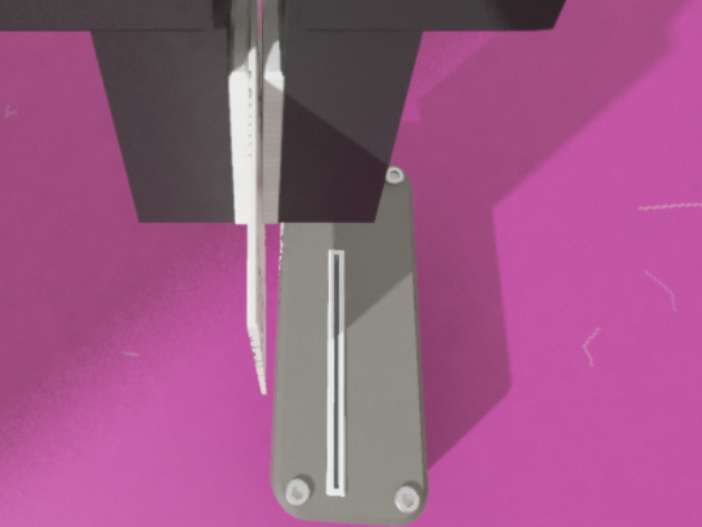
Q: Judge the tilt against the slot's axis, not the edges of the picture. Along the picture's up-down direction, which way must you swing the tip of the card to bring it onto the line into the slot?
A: Downward
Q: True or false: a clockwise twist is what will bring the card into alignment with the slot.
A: True
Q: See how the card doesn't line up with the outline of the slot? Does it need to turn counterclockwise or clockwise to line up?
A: clockwise
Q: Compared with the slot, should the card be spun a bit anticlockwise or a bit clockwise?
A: clockwise
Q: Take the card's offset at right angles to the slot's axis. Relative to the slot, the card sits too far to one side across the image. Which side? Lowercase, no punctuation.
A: left
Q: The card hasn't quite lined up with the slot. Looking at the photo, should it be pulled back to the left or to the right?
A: It should be pulled back to the right.
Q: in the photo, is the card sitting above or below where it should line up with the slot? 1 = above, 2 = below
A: 1
